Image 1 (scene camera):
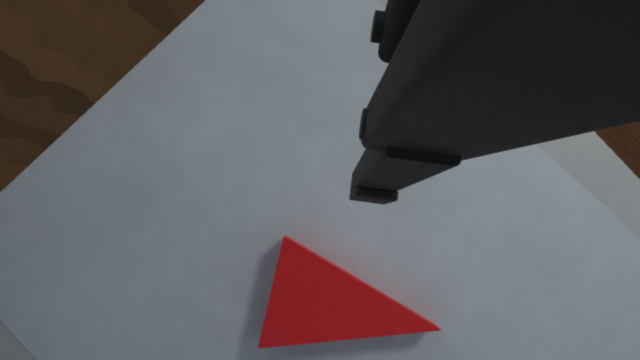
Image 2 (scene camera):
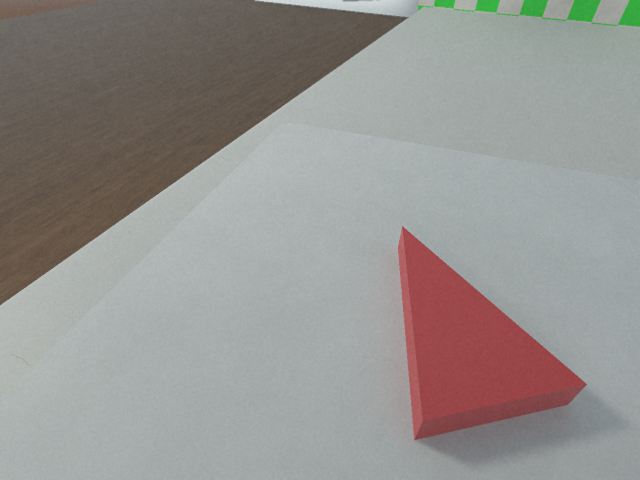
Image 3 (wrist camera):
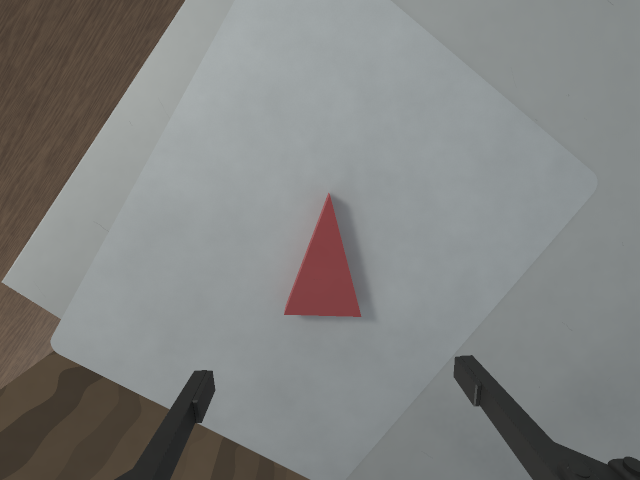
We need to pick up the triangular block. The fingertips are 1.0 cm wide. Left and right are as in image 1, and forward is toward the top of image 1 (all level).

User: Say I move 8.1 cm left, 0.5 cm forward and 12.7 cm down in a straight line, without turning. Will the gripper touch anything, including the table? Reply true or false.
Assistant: false
